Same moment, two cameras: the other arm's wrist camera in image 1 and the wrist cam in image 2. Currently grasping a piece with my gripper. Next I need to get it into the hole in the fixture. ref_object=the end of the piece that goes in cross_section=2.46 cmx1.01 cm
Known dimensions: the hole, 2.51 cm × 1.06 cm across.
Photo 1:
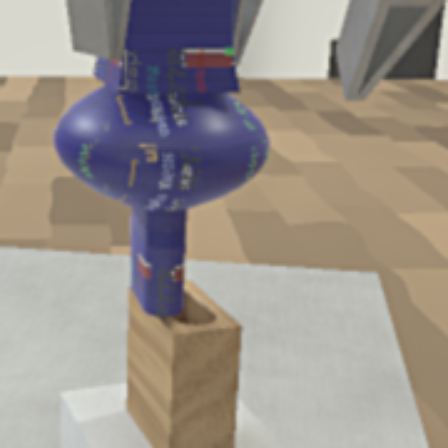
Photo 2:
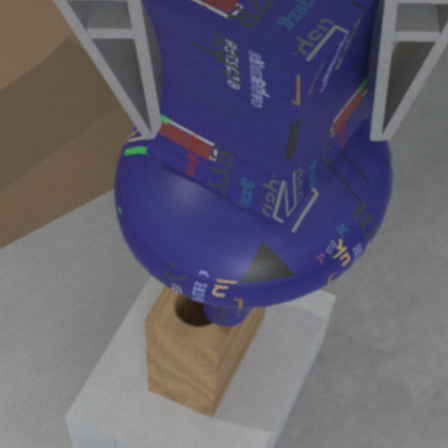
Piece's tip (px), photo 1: (156, 299)
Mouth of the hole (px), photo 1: (182, 305)
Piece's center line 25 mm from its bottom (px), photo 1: (158, 203)
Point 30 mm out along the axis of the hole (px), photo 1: (186, 191)
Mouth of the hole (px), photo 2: (213, 279)
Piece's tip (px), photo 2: (243, 285)
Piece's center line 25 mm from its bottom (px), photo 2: (251, 222)
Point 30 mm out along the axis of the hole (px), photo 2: (218, 202)
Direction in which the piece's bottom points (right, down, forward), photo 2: [-0.13, 0.50, 0.86]
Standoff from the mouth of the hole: 2.6 mm
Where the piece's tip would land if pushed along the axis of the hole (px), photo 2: (242, 291)
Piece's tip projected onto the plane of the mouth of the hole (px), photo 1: (155, 308)
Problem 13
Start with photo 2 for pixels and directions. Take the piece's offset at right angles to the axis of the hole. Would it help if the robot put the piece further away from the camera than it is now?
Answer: Yes
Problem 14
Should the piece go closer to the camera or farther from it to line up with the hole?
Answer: Farther
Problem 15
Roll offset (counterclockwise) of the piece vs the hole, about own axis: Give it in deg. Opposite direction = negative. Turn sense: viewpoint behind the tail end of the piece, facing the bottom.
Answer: -7.4
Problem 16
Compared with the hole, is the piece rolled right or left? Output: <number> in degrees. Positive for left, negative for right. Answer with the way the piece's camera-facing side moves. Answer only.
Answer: 7.4
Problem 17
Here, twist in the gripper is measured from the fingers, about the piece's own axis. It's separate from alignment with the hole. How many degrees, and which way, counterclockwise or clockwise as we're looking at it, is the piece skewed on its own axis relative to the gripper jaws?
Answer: 30.2 degrees clockwise
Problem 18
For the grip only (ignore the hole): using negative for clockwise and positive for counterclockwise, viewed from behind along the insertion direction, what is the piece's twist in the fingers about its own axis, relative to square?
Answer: -30.2°
